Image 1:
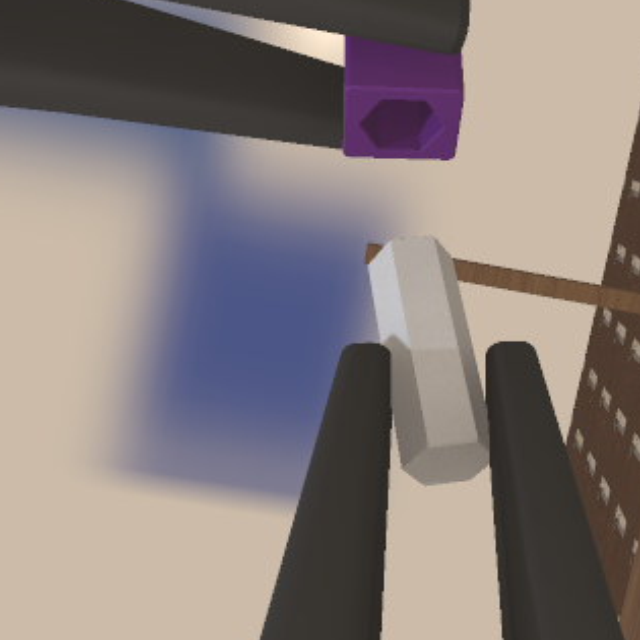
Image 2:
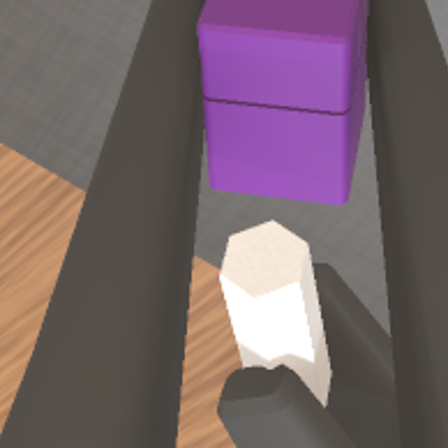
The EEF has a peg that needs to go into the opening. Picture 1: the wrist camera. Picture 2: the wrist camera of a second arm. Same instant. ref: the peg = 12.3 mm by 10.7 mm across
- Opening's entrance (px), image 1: [401, 126]
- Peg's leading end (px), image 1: [410, 259]
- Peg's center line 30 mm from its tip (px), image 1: [446, 442]
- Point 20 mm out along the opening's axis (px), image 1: [404, 231]
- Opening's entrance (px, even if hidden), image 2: [290, 144]
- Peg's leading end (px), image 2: [263, 258]
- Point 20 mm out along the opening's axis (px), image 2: [293, 258]
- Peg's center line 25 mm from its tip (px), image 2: [286, 360]
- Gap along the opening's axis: 22.0 mm
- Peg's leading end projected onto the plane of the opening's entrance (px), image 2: [258, 134]
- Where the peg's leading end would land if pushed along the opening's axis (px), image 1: [407, 144]

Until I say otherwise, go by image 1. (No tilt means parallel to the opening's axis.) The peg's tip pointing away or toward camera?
away

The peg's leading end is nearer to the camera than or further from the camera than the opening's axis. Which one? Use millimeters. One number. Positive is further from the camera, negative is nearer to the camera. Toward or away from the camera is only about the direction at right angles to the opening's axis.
4.2

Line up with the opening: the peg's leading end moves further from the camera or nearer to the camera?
Nearer

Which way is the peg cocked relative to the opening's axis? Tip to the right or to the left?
Left

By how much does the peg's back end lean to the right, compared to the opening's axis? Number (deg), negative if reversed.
7.6

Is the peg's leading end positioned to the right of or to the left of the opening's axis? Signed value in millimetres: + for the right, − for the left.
0.7

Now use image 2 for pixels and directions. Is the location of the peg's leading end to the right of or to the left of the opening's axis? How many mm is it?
Left, 3.8 mm

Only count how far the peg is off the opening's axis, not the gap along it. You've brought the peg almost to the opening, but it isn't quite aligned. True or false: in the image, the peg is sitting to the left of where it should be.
True
